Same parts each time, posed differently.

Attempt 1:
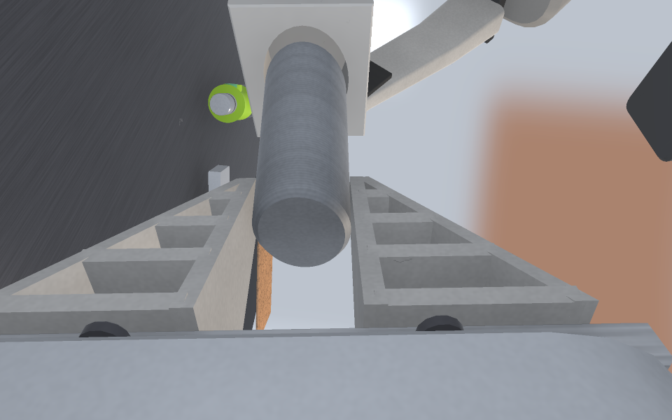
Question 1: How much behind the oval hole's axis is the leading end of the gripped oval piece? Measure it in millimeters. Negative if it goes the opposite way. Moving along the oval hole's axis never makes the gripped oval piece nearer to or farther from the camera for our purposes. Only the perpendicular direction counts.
0.0

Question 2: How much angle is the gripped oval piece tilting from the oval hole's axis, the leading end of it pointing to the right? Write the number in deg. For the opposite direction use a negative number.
0

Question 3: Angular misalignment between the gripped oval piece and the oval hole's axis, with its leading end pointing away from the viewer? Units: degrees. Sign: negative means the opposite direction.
0

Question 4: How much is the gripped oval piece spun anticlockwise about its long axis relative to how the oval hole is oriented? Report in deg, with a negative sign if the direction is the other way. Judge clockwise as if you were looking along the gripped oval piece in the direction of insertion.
0

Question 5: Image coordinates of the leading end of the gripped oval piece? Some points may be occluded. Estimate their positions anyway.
(306, 90)

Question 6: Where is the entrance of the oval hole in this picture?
(306, 81)

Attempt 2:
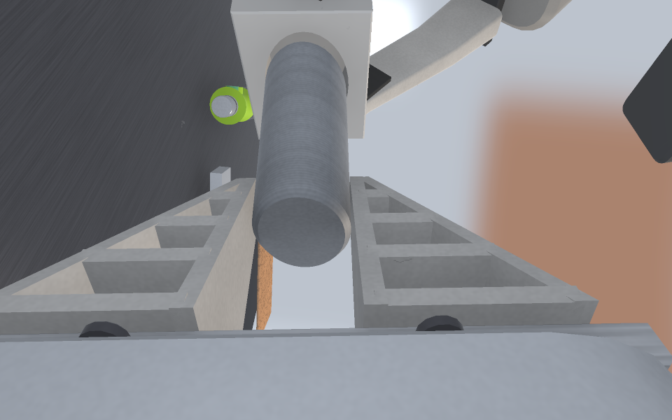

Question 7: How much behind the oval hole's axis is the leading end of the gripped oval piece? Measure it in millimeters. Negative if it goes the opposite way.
-2.3

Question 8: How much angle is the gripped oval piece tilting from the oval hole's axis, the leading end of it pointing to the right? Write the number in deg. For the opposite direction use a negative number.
0

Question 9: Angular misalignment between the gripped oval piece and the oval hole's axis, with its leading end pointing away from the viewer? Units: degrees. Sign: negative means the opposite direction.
0

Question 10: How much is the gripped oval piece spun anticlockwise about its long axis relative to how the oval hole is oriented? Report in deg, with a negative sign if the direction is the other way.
0

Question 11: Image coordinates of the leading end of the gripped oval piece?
(306, 90)

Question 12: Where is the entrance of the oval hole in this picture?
(307, 85)

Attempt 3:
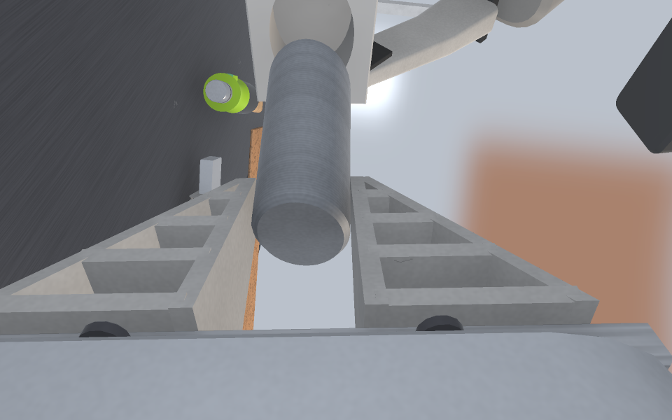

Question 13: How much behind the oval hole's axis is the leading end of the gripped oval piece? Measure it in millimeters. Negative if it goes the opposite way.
+5.5

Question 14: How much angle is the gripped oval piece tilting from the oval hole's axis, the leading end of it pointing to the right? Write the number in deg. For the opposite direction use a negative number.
+1

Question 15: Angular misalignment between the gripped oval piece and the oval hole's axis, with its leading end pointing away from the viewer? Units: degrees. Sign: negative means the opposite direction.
-7

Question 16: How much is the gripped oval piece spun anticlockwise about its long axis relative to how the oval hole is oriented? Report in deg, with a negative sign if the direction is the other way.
+3

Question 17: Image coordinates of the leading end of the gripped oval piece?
(310, 86)

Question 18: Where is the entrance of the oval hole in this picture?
(311, 37)

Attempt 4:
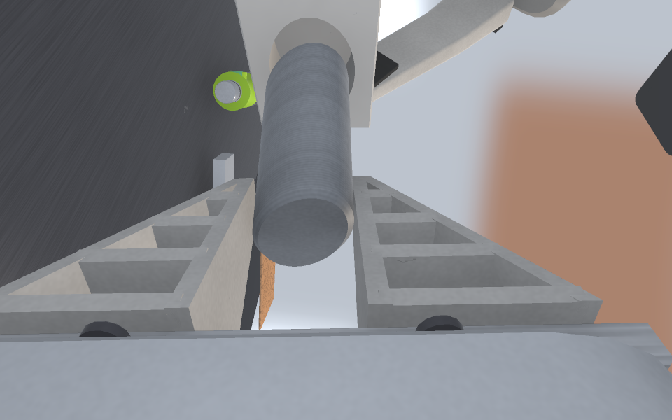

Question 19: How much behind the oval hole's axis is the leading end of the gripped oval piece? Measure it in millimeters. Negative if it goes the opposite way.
+1.6

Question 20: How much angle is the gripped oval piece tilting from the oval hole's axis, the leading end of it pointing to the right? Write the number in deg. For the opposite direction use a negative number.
-1

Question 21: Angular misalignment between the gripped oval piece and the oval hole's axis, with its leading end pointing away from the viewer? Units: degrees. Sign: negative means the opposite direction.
+2

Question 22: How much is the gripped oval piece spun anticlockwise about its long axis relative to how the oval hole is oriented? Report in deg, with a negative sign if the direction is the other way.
-16

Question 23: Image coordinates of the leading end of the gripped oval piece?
(306, 90)

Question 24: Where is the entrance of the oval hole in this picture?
(312, 73)

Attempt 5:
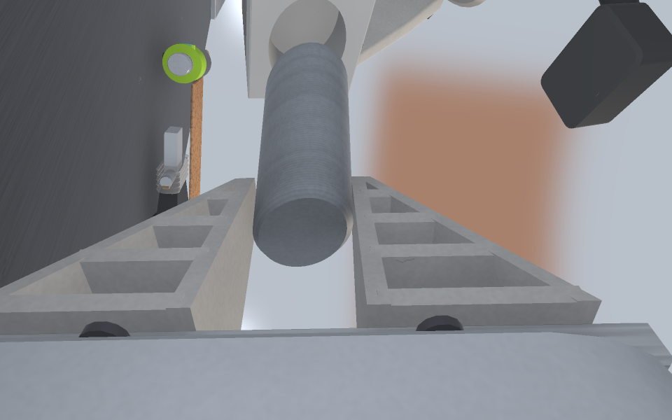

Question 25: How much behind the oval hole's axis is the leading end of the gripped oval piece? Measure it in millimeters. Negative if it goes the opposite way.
-4.2

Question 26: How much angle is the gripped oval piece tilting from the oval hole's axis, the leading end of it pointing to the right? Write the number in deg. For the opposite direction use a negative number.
+7

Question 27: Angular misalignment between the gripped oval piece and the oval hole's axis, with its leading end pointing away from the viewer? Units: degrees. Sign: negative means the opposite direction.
+5

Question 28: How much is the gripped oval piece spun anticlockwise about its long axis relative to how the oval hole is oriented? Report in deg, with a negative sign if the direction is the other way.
-3

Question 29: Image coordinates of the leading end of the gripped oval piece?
(306, 90)

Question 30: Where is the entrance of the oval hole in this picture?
(307, 47)

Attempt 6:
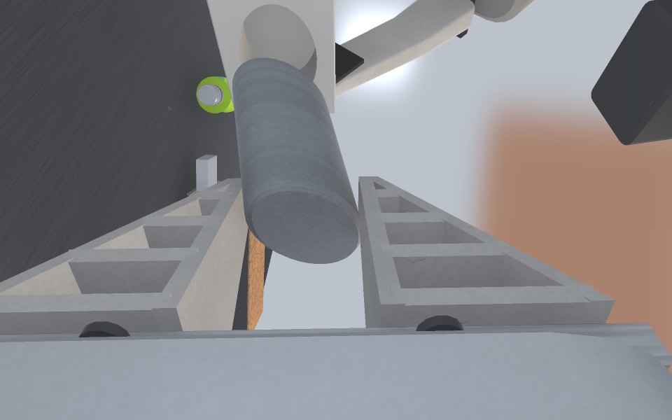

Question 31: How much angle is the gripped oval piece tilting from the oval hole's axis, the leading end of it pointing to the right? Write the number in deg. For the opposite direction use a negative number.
-10

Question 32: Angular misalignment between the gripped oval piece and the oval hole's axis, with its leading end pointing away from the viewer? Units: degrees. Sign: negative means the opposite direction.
+7

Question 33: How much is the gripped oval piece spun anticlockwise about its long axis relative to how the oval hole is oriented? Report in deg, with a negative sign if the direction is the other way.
+30

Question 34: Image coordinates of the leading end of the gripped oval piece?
(282, 102)

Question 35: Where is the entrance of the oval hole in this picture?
(278, 58)

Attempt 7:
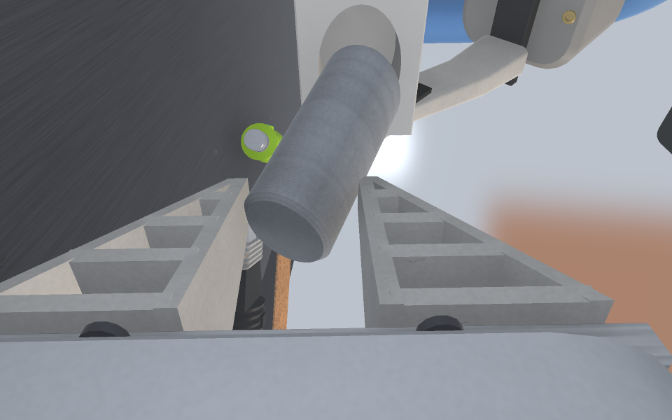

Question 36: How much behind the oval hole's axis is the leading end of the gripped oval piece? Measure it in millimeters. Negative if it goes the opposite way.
+0.1

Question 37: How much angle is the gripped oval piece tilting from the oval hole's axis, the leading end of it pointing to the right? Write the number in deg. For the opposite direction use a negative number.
+26

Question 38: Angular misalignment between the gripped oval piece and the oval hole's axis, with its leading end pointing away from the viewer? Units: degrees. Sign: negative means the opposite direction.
-15

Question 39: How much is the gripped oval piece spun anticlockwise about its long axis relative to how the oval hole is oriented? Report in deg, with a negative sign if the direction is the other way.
-10

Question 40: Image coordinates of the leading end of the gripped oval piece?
(361, 90)

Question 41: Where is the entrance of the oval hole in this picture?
(359, 68)

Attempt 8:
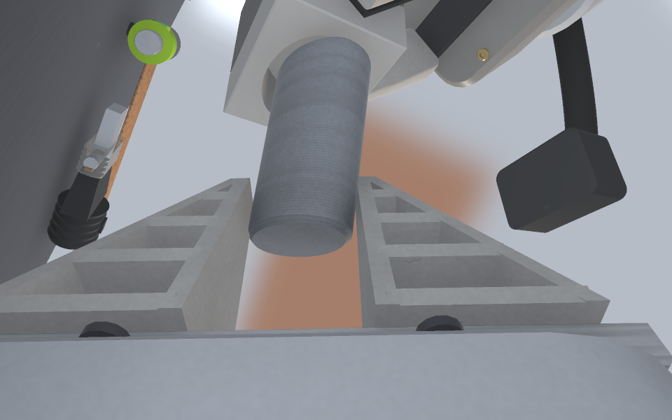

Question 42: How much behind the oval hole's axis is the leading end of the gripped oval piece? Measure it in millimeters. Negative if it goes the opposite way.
-6.8

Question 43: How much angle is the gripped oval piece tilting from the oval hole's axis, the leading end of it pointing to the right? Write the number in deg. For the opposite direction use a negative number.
+5

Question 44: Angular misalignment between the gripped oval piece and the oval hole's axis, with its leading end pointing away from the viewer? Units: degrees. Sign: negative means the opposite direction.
-9

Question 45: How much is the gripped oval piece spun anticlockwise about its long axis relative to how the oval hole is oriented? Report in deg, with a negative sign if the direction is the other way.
+1

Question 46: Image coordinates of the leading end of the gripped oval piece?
(322, 74)

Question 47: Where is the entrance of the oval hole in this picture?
(307, 84)
